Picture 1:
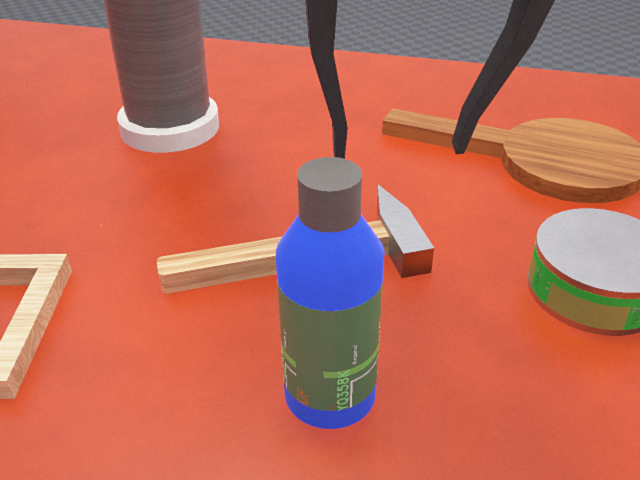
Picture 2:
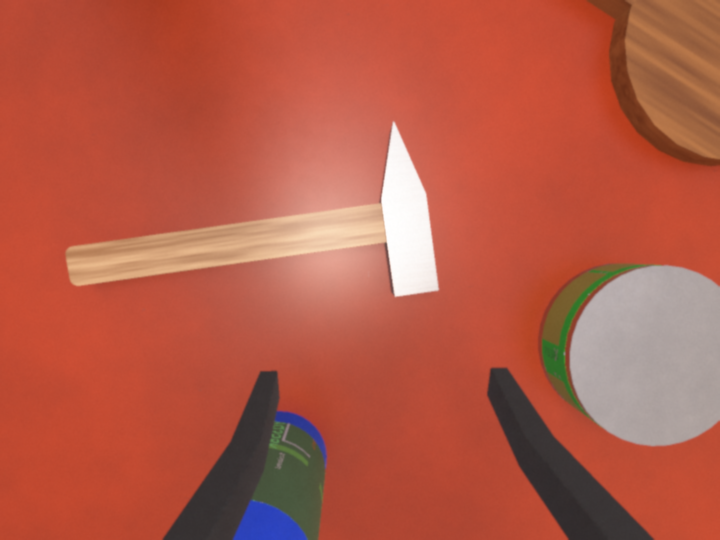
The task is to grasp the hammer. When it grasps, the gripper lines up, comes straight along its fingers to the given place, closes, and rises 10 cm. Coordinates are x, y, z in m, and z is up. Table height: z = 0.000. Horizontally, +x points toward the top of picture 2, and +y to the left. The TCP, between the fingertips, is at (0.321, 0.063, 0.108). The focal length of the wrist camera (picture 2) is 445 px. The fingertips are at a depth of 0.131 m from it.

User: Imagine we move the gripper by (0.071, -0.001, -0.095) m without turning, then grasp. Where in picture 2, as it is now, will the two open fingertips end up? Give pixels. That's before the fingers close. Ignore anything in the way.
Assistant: (309, 187) and (432, 186)

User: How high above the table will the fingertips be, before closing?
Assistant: 0.012 m

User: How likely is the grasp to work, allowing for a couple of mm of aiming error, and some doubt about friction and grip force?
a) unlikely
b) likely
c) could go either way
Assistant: b

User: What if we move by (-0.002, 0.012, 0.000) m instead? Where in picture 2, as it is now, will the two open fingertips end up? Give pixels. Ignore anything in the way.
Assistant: (238, 391) and (448, 387)

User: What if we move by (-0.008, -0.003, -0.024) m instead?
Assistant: (298, 388) and (475, 385)

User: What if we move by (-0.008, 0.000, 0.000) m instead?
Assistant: (279, 412) and (488, 409)

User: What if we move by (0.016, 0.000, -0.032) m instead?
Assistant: (292, 315) and (462, 313)

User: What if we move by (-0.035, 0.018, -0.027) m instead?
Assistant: (241, 459) and (415, 456)

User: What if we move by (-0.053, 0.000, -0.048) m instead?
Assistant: (298, 476) and (449, 473)

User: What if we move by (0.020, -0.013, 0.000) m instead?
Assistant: (322, 317) and (532, 314)

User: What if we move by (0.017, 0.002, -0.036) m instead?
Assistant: (287, 309) and (453, 308)
